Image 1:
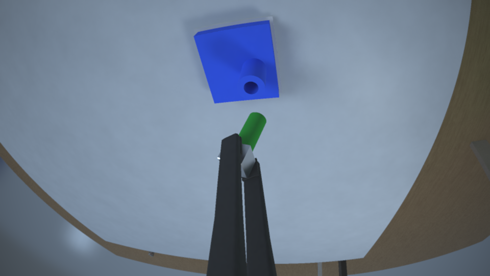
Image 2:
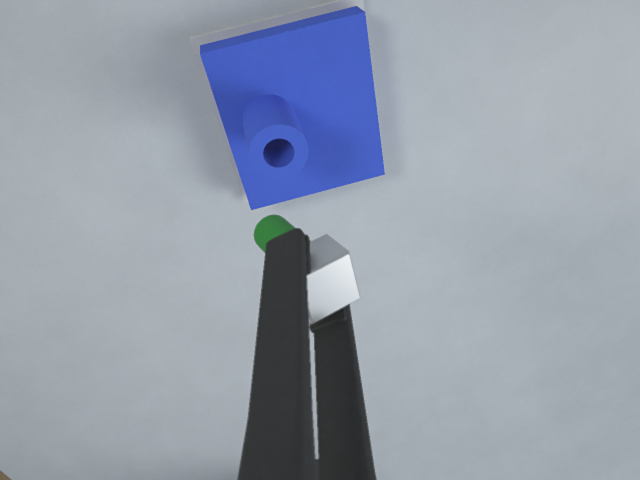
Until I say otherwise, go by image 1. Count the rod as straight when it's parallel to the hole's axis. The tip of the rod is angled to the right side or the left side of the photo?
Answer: It is angled to the right side.
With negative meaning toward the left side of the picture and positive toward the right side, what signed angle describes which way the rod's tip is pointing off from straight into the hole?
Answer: +16°
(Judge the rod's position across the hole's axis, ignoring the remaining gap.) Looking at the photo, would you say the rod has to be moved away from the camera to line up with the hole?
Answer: Yes
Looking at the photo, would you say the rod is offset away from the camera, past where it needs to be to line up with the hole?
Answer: No
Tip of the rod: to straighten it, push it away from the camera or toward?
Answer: Away
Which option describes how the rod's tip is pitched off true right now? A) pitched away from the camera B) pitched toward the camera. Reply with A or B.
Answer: B
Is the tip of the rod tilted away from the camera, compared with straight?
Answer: No
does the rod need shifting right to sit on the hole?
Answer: no
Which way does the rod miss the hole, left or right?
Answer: right
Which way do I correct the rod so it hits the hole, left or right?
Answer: left
